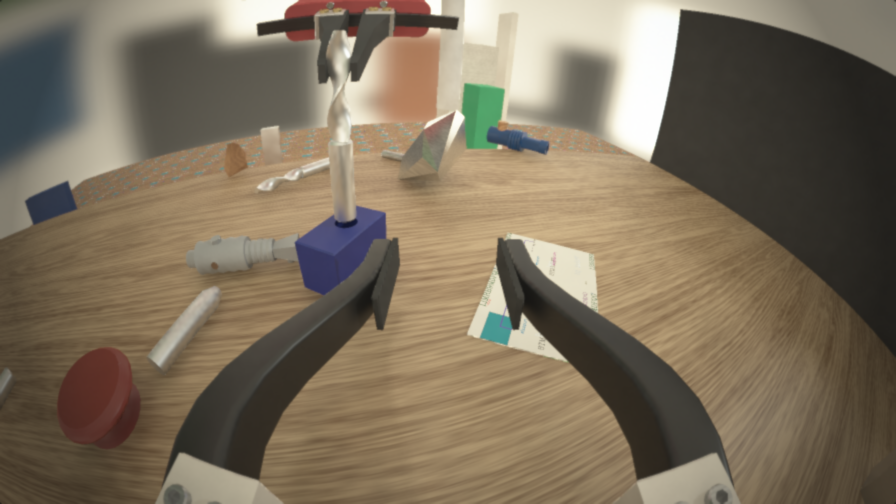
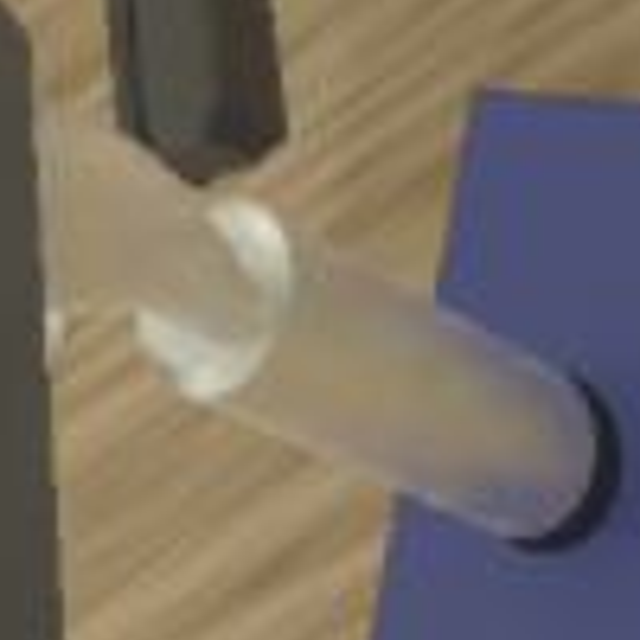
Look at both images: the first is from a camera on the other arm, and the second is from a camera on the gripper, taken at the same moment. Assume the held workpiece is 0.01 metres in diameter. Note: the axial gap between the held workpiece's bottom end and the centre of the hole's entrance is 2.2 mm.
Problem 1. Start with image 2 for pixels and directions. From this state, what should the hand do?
It's lined up and straight, so push it straight in.
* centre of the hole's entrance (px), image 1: [346, 222]
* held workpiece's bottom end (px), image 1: [345, 218]
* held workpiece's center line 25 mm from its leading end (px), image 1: [341, 164]
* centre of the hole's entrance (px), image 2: [545, 459]
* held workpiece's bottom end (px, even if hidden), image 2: [529, 451]
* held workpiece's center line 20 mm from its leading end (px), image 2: [358, 366]
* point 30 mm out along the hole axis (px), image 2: [280, 329]
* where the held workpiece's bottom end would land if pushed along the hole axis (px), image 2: [546, 459]
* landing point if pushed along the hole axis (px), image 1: [346, 222]
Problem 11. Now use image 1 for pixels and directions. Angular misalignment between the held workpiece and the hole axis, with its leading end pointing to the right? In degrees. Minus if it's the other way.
0
